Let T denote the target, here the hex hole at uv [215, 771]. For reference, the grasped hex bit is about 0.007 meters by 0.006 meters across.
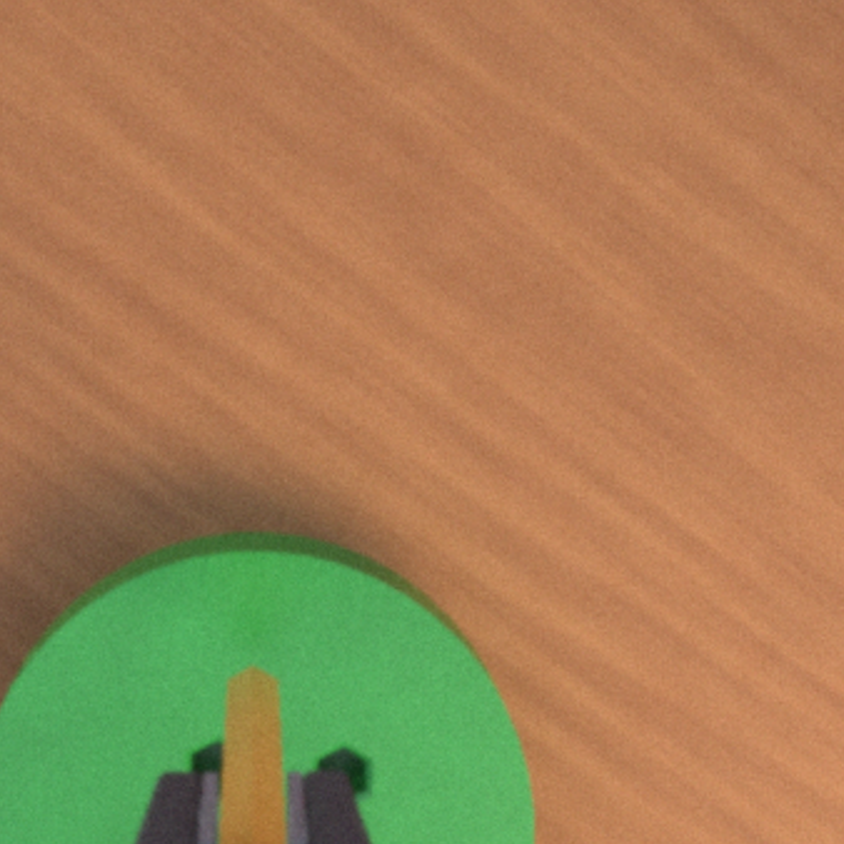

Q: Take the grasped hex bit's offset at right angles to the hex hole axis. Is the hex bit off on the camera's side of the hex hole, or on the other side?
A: the camera's side
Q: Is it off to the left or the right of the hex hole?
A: right
